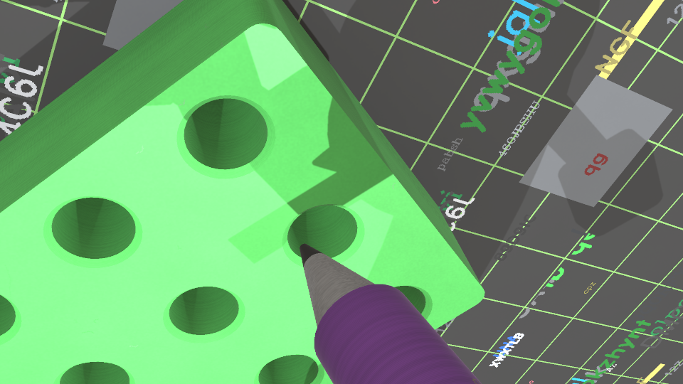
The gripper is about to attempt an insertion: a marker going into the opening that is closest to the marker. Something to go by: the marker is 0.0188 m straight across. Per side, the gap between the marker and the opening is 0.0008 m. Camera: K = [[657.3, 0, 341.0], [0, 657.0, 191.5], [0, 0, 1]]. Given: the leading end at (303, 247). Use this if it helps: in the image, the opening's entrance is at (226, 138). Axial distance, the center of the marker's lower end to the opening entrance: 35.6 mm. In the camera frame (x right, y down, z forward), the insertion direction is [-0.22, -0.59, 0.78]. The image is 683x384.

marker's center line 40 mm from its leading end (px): (393, 370)
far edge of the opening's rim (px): (235, 172)
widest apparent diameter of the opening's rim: 84 px
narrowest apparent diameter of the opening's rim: 71 px
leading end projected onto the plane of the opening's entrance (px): (279, 155)
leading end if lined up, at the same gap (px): (241, 231)
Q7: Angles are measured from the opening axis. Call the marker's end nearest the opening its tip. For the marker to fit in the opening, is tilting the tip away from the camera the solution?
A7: No
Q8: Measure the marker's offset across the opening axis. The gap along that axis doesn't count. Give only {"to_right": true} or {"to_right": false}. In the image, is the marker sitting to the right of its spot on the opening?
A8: {"to_right": true}
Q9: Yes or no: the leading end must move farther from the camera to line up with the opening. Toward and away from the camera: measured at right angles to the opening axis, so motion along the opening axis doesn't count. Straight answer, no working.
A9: no
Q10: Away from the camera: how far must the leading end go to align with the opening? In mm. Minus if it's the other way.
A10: -7.9
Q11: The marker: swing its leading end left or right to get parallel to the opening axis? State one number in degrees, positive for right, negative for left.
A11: 12
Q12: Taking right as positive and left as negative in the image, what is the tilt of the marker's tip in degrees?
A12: -12°
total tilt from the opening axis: 14 deg
